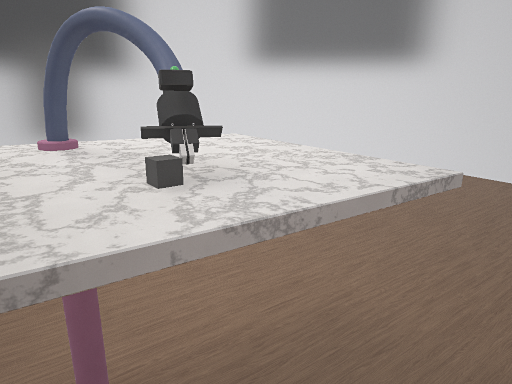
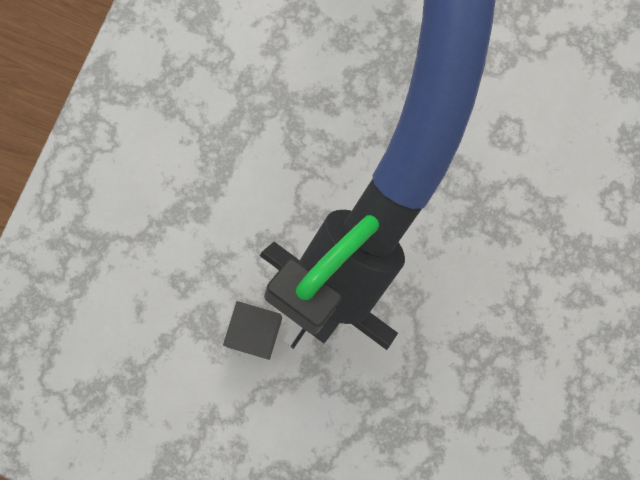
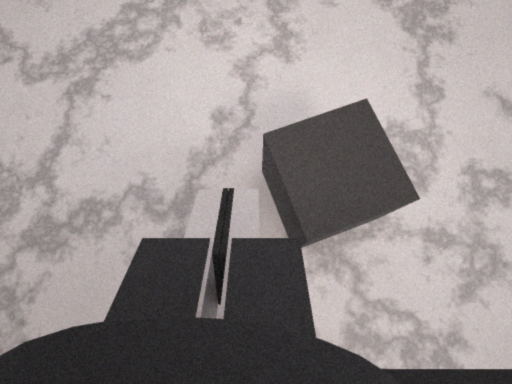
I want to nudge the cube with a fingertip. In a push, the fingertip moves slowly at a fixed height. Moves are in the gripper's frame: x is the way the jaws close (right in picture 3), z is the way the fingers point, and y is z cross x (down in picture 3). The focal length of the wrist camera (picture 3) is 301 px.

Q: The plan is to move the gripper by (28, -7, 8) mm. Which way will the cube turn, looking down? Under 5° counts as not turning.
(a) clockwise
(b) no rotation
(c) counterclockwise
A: b

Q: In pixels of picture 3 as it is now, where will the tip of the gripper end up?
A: (307, 184)

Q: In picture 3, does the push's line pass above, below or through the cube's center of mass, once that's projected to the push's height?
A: Through it

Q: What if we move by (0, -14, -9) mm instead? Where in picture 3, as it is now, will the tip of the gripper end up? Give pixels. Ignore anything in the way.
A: (226, 195)

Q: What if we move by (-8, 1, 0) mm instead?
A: (208, 215)
